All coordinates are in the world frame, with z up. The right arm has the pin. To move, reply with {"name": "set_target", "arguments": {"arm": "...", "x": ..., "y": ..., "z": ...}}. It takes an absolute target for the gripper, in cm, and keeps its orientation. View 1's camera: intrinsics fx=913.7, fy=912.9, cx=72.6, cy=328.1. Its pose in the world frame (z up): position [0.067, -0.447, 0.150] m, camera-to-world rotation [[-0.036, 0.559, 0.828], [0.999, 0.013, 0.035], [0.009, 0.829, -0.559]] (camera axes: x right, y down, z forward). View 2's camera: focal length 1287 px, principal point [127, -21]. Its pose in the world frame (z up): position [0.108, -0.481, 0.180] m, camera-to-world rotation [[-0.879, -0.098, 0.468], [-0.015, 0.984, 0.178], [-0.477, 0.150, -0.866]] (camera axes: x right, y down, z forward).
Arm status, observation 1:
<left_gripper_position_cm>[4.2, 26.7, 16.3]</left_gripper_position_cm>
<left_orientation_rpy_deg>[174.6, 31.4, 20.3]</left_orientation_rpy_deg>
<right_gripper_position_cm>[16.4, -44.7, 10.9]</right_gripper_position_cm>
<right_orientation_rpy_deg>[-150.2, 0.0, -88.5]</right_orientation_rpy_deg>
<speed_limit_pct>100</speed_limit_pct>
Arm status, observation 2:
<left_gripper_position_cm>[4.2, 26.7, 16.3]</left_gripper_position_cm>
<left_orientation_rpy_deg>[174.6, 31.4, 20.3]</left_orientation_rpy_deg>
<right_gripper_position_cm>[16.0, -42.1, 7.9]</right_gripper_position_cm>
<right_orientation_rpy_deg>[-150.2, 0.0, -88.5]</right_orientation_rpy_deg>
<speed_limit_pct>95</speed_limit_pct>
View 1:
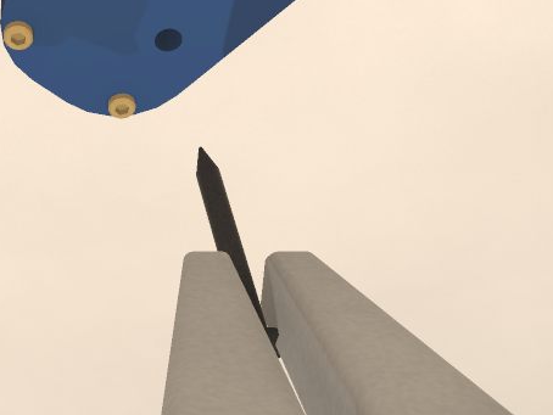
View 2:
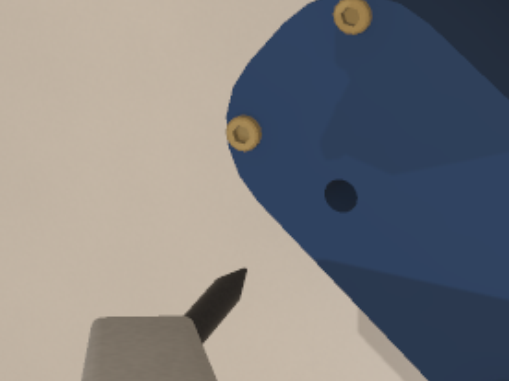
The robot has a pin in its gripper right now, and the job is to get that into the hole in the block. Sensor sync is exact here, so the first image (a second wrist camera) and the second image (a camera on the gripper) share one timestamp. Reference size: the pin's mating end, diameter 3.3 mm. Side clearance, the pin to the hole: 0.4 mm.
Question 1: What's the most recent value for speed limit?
95%
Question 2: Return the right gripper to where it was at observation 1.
{"name": "set_target", "arguments": {"arm": "right", "x": 16.4, "y": -44.7, "z": 10.9}}
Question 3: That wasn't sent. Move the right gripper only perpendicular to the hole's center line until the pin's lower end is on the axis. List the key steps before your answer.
Now at [16.0, -42.1, 7.9]
Move by [-0.5, -0.4, 0.0]
x: 16.0 - 0.5 = 15.5
y: -42.1 - 0.4 = -42.5
z: 7.9 + 0.0 = 7.9
So: {"name": "set_target", "arguments": {"arm": "right", "x": 15.5, "y": -42.5, "z": 7.9}}
